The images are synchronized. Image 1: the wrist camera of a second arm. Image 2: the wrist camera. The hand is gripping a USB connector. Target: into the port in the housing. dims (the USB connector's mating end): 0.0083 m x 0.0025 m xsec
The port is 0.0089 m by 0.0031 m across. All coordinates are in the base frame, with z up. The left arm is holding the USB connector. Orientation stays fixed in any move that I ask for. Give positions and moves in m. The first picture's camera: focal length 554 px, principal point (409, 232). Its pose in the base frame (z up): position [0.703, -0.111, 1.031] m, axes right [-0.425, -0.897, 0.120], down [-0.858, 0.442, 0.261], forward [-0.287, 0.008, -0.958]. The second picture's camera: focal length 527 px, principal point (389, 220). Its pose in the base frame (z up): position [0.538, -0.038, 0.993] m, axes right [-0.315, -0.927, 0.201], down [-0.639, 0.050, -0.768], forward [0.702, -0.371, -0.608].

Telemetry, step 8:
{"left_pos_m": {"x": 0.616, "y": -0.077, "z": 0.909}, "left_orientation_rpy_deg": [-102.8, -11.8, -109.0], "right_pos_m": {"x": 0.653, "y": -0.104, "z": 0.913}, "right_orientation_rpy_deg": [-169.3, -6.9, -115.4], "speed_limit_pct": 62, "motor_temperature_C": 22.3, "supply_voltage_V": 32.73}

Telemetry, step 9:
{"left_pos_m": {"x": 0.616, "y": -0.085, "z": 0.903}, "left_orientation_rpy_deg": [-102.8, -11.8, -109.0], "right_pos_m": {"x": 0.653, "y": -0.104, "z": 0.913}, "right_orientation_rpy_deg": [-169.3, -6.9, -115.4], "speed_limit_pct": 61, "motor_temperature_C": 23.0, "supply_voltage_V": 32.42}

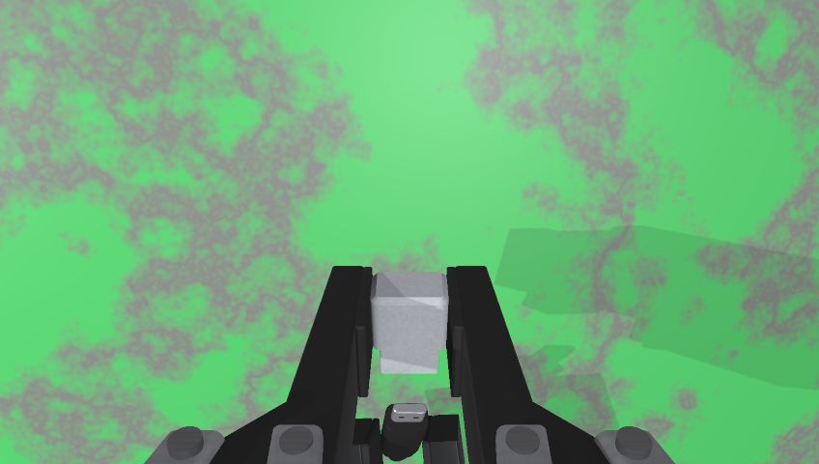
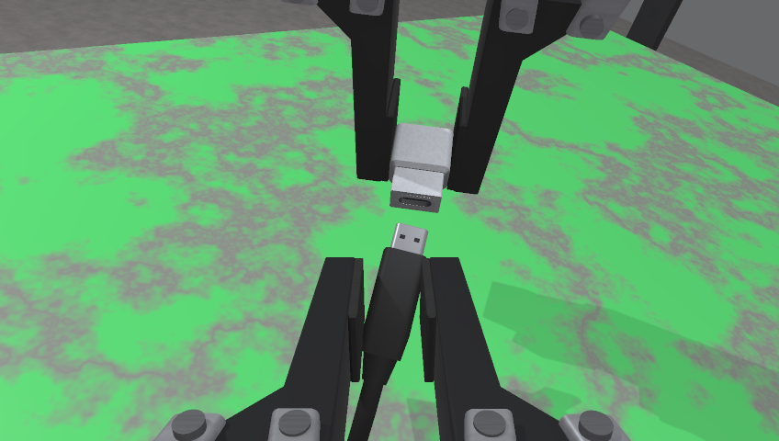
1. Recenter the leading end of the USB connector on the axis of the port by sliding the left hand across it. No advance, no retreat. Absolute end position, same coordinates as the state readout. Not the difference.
{"x": 0.617, "y": -0.086, "z": 0.898}
